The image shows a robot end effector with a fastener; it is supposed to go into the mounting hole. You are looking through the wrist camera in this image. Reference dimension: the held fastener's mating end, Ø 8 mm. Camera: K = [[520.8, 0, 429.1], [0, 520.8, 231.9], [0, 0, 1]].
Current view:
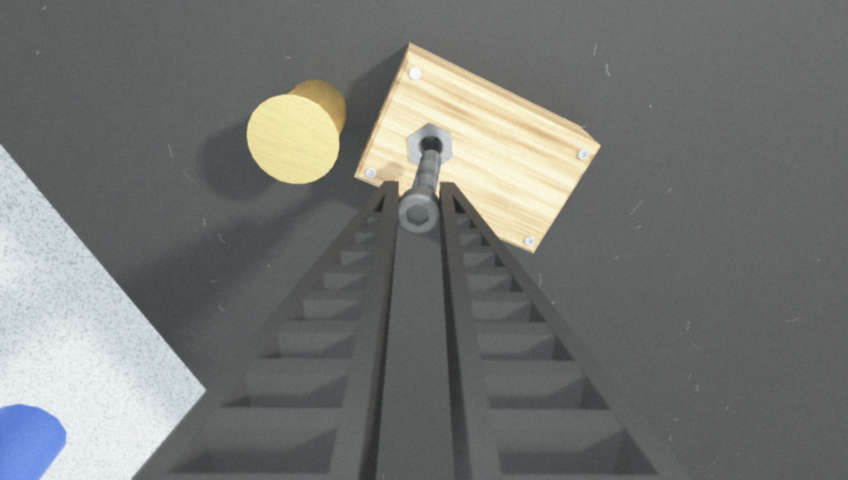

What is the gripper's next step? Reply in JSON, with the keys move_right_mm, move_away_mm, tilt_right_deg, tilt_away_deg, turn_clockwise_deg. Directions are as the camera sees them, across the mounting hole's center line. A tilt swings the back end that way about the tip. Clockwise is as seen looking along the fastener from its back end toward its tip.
{"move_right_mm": 0.1, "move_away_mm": -0.1, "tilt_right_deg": 5, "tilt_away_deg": 0, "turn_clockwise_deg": 0}
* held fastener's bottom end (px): [431, 159]
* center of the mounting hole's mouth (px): [430, 147]
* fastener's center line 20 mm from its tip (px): [426, 178]
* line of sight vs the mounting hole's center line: 16.9°
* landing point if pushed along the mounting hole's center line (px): [430, 147]
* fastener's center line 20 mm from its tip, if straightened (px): [432, 178]
